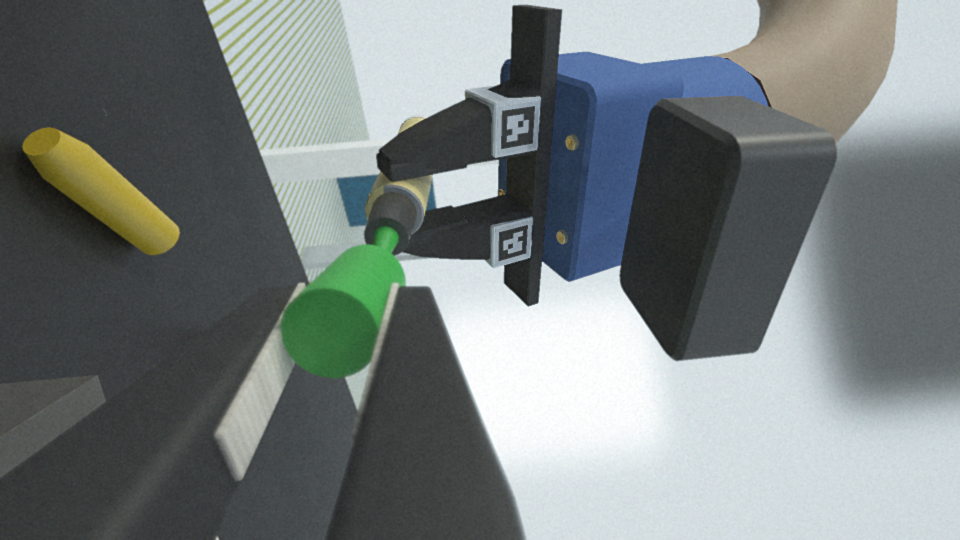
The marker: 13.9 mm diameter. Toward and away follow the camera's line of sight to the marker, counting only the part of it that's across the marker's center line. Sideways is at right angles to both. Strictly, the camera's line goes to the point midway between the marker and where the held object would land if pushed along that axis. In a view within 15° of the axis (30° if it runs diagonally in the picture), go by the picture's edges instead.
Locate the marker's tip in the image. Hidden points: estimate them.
(379, 256)
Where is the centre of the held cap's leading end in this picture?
(368, 280)
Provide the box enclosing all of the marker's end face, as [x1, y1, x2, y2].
[371, 249, 387, 263]
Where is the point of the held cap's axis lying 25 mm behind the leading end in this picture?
(337, 324)
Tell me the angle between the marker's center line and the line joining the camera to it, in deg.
33°
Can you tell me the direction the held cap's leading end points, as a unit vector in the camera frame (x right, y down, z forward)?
[0.02, -0.31, 0.95]
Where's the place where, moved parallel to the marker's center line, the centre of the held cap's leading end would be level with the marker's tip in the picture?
(379, 250)
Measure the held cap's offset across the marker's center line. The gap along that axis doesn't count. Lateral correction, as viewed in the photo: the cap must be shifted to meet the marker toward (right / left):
Right
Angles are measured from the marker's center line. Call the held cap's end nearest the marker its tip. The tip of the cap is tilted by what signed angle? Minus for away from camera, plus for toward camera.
-13°
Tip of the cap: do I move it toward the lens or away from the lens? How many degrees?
Toward the lens, 13°
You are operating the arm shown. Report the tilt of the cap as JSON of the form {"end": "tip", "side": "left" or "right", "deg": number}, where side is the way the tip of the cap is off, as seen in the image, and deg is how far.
{"end": "tip", "side": "right", "deg": 7}
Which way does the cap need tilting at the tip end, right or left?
Left
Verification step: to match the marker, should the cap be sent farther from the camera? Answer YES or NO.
YES
